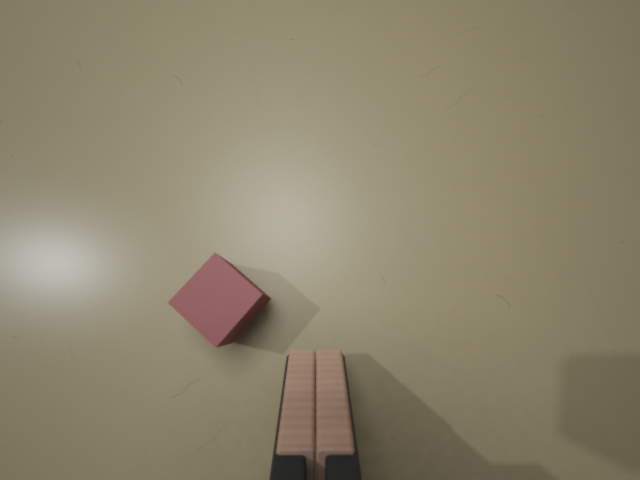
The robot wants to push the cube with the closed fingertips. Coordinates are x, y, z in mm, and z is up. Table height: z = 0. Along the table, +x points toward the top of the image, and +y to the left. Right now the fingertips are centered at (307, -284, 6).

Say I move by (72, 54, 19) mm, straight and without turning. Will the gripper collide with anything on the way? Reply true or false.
true
